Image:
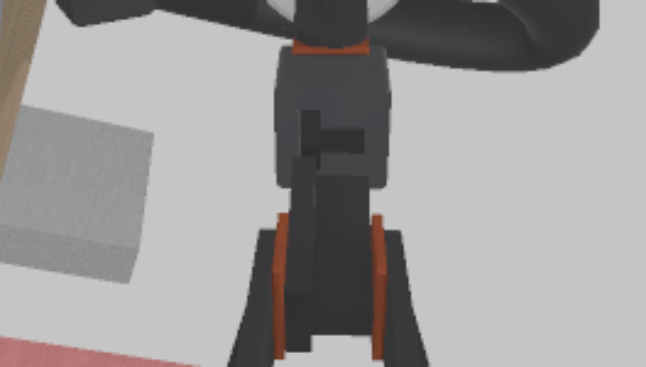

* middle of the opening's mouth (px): (331, 140)
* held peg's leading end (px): (330, 186)
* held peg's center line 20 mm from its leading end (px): (329, 260)
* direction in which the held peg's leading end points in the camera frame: [0.03, -0.68, 0.74]
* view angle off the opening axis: 28°
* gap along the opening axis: 28.0 mm
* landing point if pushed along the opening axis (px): (331, 118)
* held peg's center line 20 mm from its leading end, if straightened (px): (330, 248)
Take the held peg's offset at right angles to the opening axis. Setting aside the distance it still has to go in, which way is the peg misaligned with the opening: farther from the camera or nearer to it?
Nearer
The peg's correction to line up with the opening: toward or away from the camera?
Away
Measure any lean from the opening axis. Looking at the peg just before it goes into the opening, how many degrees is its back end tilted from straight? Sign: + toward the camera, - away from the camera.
-8°
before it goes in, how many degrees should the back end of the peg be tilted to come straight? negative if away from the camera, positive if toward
+8°
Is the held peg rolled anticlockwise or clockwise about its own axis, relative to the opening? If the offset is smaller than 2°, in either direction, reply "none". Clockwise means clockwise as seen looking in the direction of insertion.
none
